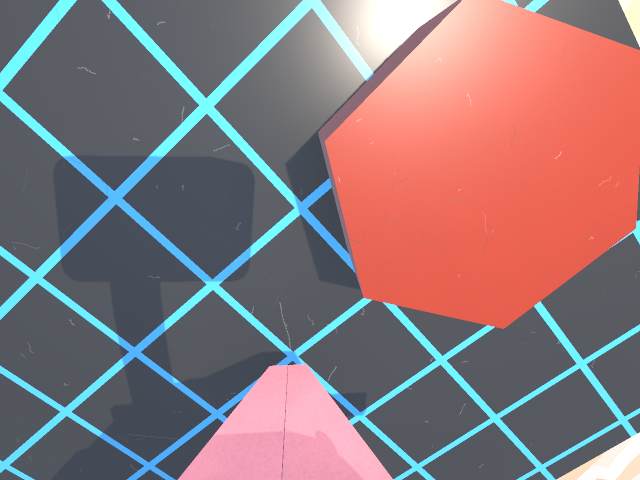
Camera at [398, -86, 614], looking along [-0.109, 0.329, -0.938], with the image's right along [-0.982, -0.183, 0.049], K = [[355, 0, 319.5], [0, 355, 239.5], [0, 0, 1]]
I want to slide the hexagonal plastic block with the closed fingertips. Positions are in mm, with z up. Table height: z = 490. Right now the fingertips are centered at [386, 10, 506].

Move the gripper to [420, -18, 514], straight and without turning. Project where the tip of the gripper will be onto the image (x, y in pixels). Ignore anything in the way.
[197, 318]

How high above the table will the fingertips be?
24 mm

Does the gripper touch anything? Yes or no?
No

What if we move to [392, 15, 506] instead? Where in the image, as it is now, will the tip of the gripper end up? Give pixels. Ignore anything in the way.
[272, 391]

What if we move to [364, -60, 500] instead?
[387, 212]
